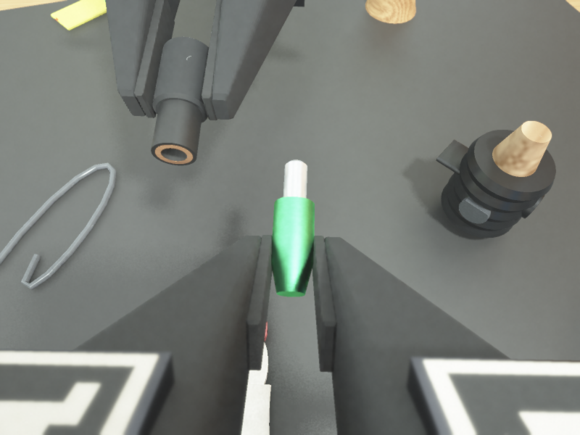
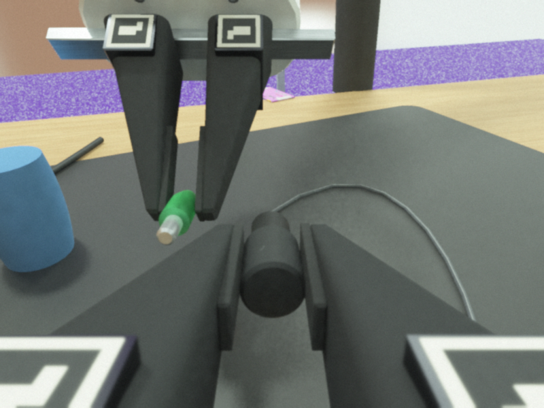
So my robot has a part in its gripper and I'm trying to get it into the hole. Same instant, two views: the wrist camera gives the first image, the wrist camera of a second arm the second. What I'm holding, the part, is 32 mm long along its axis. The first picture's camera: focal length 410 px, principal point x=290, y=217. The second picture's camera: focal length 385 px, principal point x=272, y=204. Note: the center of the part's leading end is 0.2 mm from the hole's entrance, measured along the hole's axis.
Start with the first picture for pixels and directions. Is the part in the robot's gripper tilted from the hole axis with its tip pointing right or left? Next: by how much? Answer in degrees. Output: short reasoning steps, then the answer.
Tip at x=296, y=163
30 mm back along its center line: x=291, y=284
If it were straight, that would be at x=293, y=284
The difference has a component of 1.8 px left
At about 4.53 px/mm, that's 1.8 / 4.53 = 0.4 mm
Its tail end leans asin(0.4 / 30) = 1° that way, so its tip points right
=> Right, 1°
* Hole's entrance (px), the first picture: x=174, y=154
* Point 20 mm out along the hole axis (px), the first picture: x=162, y=233
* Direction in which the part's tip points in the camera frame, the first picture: [0.04, -0.93, 0.37]
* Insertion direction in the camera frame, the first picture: [0.03, -0.93, 0.37]
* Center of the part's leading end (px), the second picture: x=165, y=238
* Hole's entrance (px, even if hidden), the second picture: x=270, y=228
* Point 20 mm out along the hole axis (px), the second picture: x=269, y=203
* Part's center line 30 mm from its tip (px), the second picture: x=186, y=200
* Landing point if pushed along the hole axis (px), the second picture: x=165, y=238
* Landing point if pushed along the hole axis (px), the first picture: x=296, y=163
